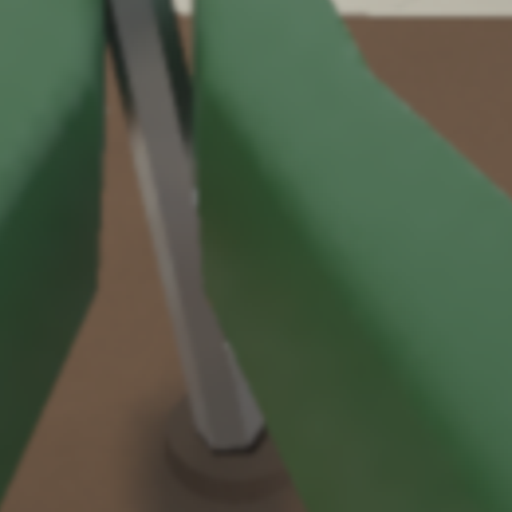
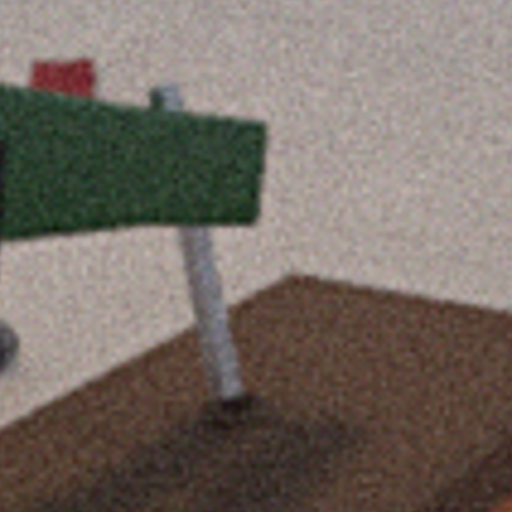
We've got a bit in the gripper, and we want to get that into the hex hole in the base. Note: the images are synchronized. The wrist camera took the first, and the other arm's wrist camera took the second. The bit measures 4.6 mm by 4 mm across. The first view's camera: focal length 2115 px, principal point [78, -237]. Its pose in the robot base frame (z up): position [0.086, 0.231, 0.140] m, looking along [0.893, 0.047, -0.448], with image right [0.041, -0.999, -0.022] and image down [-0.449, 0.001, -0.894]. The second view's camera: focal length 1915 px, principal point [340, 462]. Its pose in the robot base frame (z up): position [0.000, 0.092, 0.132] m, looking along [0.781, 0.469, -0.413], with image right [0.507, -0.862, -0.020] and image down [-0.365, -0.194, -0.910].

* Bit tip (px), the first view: [231, 429]
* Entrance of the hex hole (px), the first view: [233, 429]
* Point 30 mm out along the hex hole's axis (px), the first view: [238, 75]
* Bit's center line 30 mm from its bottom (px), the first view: [152, 74]
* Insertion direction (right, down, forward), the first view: [0.02, 0.89, 0.45]
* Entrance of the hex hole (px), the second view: [237, 404]
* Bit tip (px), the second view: [226, 394]
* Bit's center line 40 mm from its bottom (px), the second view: [165, 99]
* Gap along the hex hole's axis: 2 mm
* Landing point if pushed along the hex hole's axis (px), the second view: [227, 410]
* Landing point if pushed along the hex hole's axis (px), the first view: [230, 453]

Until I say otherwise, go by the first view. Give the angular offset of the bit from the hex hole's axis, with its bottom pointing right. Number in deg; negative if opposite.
+10

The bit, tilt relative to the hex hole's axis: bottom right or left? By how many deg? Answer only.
Right, 10°

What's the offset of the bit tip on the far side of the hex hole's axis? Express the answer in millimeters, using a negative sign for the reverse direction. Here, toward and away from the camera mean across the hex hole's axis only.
-2

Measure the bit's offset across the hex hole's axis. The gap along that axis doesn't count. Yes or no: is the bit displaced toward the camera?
Yes

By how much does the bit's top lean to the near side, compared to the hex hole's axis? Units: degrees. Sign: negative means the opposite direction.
+1

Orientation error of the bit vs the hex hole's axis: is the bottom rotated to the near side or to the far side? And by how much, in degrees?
Far side, 1°

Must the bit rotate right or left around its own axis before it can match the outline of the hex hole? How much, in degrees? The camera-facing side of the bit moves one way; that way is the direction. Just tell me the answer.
Left, 2°
